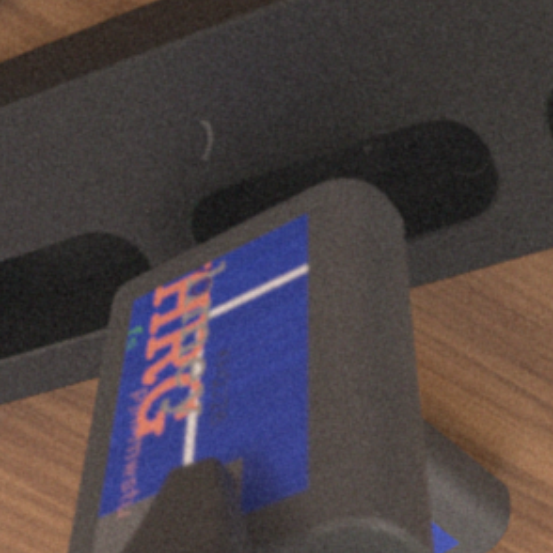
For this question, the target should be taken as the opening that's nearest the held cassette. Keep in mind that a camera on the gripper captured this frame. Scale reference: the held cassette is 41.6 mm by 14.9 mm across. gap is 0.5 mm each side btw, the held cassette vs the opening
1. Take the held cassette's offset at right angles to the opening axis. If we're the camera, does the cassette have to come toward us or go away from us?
toward us
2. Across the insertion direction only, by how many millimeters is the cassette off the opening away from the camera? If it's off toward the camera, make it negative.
+6.2 mm
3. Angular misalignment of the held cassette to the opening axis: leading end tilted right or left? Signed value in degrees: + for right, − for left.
-8
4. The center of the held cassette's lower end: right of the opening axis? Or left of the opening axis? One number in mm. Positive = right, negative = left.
-9.4
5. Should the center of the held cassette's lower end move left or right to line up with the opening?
right
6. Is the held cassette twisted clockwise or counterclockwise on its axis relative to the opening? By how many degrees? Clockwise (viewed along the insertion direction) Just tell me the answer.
9 degrees counterclockwise
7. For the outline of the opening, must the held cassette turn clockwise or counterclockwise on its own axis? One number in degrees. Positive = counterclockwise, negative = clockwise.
-9
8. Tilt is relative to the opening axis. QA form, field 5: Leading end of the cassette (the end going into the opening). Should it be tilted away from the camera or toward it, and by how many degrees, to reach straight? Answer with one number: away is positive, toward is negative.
6°
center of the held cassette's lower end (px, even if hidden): (254, 267)
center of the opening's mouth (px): (339, 208)
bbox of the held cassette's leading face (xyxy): [118, 180, 397, 344]
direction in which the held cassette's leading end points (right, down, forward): [0.02, -0.62, 0.79]
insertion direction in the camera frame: [0.13, -0.51, 0.85]
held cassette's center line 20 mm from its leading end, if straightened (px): (227, 369)
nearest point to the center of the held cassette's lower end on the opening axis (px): (333, 244)
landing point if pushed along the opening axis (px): (263, 230)
